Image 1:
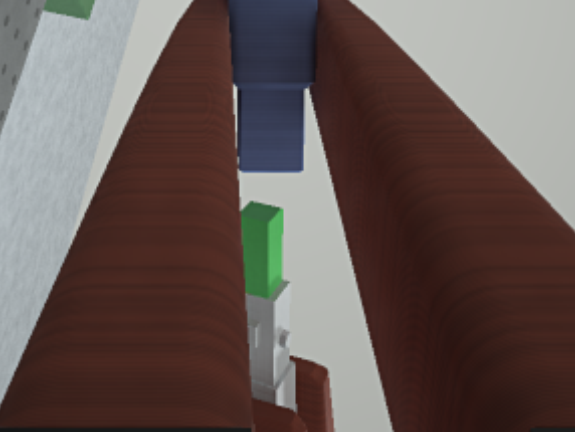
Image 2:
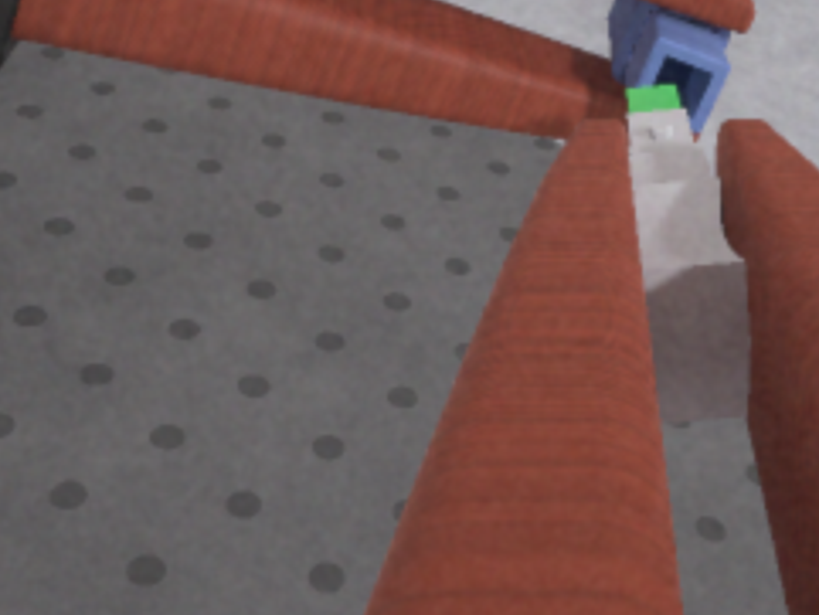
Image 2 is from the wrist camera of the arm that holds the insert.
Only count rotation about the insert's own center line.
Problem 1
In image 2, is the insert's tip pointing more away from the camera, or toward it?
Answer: Away
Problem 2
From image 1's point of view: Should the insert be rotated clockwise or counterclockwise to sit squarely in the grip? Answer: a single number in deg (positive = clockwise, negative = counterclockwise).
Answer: -5
